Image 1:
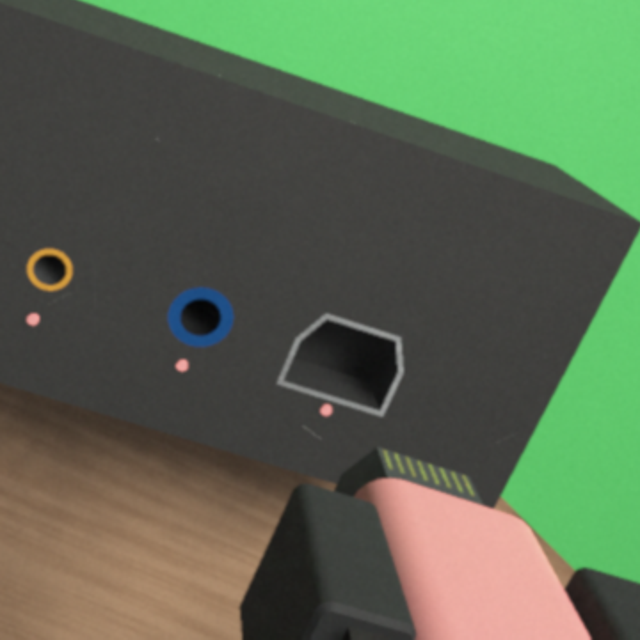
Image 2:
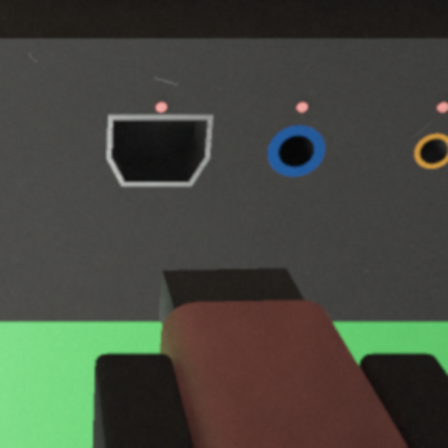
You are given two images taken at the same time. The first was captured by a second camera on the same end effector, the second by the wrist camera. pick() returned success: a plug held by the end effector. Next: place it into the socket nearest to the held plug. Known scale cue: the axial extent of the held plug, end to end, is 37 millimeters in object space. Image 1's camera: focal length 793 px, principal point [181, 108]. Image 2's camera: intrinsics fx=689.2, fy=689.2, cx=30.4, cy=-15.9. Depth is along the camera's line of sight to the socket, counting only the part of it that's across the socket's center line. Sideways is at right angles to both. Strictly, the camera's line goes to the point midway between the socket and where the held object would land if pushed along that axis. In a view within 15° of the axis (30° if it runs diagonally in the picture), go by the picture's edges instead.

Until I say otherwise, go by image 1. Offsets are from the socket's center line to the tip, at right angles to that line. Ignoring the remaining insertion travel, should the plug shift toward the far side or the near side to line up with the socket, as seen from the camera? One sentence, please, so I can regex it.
It should shift toward the far side.
